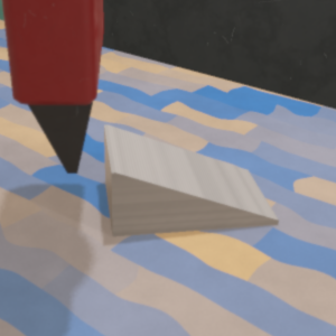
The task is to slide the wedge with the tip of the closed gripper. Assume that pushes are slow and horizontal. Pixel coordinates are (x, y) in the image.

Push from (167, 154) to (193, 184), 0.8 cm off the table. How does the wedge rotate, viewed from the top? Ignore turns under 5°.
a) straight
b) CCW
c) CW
c
